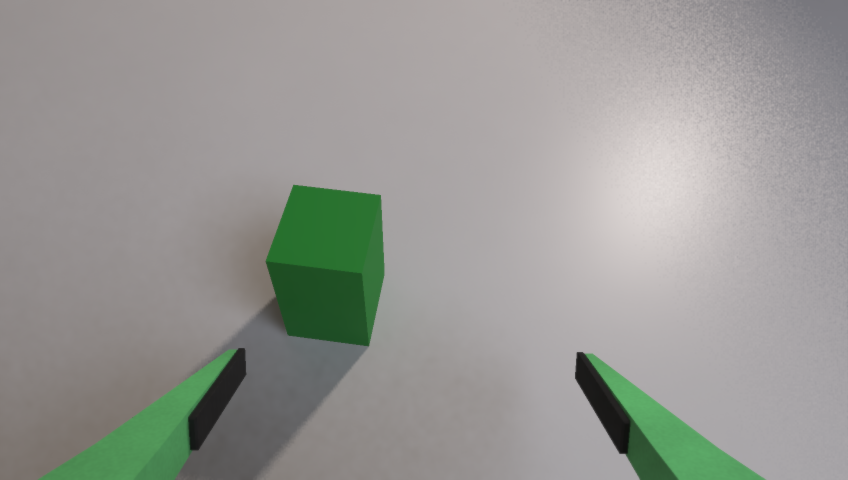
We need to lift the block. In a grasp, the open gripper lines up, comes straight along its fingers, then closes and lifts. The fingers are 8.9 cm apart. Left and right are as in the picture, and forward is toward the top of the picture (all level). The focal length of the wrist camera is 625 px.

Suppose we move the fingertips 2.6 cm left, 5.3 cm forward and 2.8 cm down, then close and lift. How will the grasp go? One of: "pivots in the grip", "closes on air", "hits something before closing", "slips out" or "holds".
holds

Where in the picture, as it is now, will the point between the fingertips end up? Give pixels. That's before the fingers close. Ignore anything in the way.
(341, 262)

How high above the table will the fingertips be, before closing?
0.9 cm

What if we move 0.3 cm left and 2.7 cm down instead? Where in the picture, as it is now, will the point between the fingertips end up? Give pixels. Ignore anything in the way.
(400, 403)

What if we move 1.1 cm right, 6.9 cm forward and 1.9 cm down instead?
(444, 214)
